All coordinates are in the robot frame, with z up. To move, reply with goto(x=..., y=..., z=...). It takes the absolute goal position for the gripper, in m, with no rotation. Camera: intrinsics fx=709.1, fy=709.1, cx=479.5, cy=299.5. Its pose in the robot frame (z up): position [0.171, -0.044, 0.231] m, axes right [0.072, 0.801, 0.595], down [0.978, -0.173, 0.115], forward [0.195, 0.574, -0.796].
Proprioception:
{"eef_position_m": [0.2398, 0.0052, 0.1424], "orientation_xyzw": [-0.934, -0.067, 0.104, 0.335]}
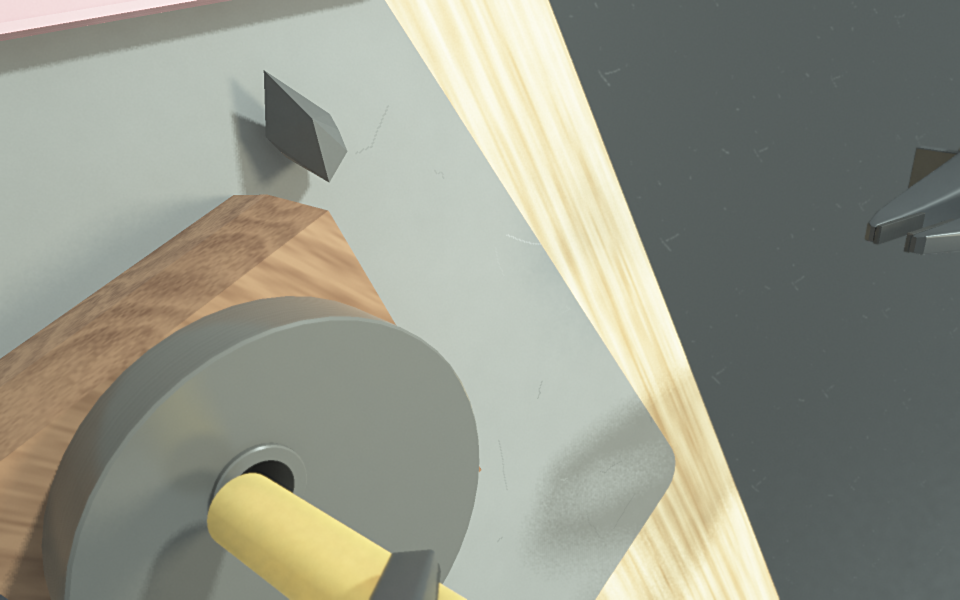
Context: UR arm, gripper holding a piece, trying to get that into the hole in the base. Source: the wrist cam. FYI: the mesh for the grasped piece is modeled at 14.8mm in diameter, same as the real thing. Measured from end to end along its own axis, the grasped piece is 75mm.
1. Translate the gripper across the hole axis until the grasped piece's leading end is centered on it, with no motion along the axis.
goto(x=0.2440, y=0.0135, z=0.1413)
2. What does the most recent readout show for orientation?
[-0.934, -0.067, 0.104, 0.335]
